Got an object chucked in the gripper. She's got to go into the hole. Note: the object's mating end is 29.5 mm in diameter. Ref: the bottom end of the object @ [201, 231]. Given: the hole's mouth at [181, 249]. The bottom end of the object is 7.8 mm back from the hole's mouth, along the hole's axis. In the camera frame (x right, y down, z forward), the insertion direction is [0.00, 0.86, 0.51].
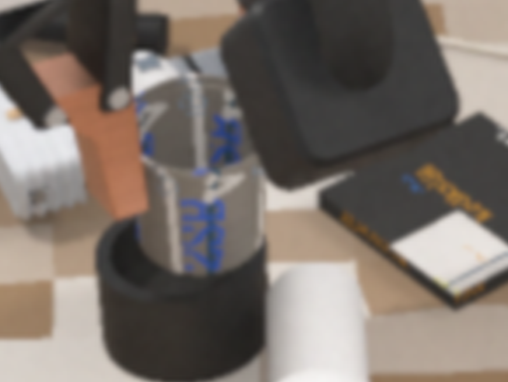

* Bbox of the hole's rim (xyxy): [109, 206, 252, 294]
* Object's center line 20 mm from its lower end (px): [199, 167]
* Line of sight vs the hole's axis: 53°
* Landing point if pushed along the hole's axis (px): [203, 257]
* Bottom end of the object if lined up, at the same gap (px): [178, 223]
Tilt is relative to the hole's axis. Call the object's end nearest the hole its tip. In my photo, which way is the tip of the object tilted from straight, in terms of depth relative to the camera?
Away from the camera
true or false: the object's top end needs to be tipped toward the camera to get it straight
false
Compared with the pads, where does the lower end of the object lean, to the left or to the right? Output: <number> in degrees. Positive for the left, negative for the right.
0
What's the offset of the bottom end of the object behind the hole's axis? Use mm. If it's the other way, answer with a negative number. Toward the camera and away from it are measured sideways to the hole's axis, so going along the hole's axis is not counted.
-3.9
